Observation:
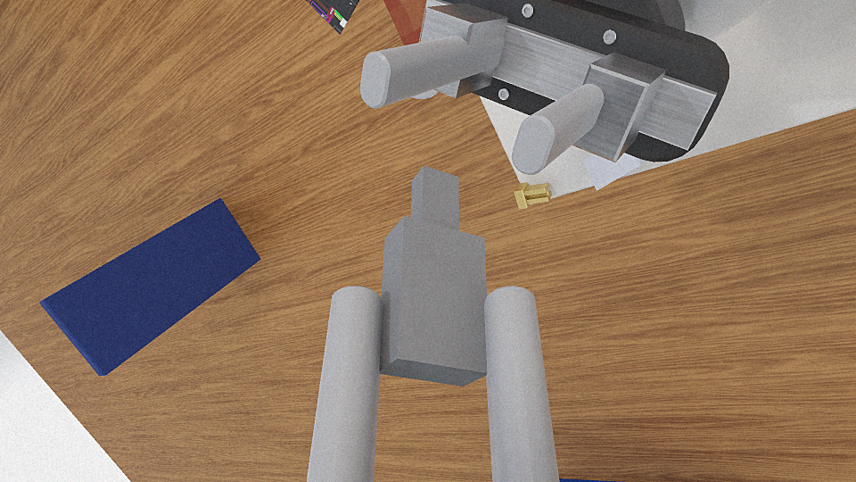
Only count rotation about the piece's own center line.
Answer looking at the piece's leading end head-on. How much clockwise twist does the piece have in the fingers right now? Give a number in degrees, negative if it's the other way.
-27
